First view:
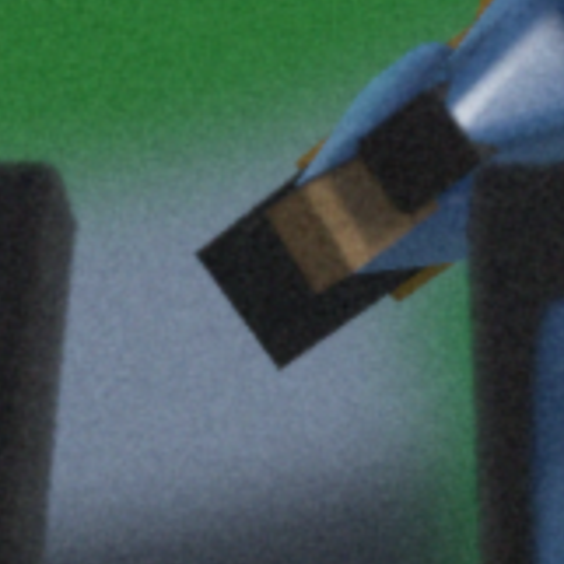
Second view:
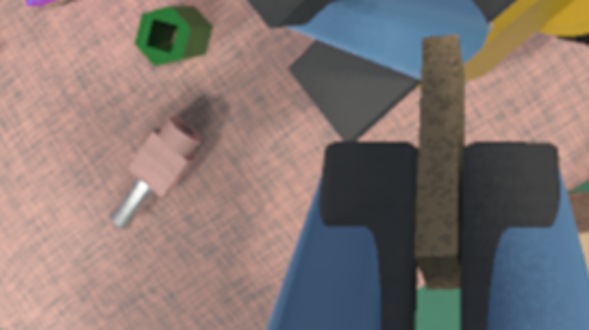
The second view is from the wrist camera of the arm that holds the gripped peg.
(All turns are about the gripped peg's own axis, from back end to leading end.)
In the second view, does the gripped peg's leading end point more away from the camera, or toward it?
Away

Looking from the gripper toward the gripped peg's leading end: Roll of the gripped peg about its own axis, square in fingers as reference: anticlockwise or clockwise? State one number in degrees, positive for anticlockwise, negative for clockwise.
4.5
